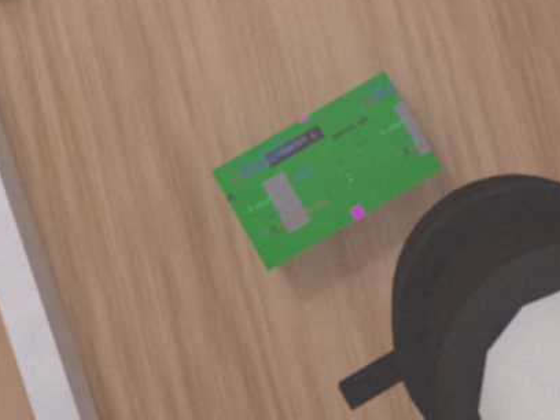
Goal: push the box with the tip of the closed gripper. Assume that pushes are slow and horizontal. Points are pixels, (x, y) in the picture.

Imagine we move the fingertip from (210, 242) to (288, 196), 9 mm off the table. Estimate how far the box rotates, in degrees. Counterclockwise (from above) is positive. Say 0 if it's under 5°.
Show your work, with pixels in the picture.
In the picture, it goes mostly right.
The center of mass is at (328, 168).
The push's line passes through the center of mass.
Pushing right, through the center of mass, slides it with almost no turn.
Answer: 0
